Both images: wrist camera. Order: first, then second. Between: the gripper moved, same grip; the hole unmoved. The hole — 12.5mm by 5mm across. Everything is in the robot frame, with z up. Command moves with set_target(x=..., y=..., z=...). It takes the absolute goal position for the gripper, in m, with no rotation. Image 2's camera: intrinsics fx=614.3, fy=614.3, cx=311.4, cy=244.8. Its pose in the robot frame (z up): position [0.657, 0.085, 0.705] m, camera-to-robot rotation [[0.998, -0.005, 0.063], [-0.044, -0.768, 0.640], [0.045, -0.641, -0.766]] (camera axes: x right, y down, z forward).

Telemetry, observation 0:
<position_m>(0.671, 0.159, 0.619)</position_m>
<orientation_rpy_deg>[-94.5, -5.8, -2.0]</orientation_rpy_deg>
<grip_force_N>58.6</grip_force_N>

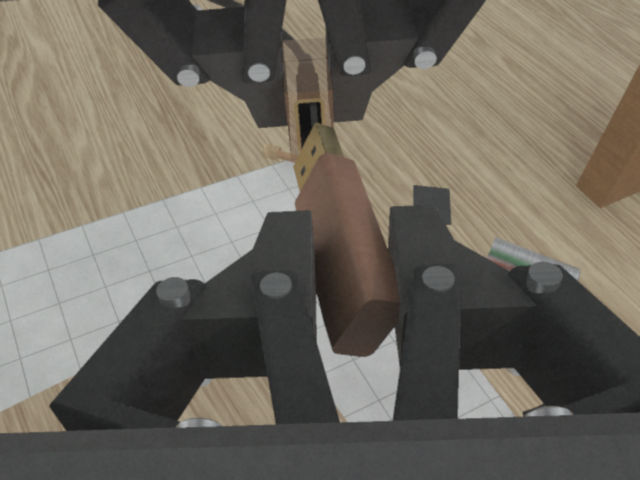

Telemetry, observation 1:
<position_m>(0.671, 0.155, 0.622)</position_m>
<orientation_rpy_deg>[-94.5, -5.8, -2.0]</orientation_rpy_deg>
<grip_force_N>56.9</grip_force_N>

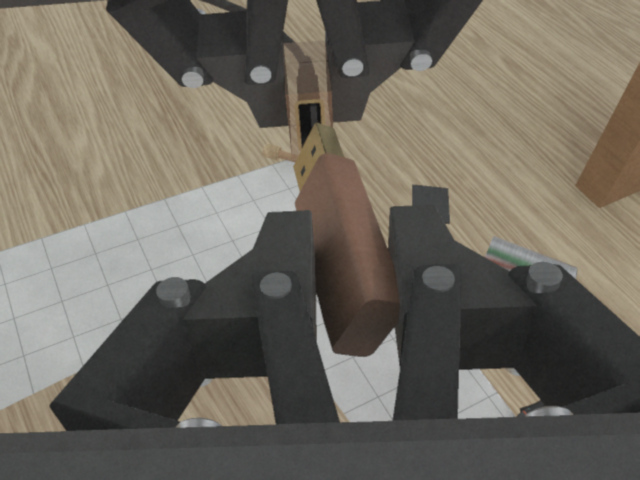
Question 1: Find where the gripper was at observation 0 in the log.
(0.671, 0.159, 0.619)
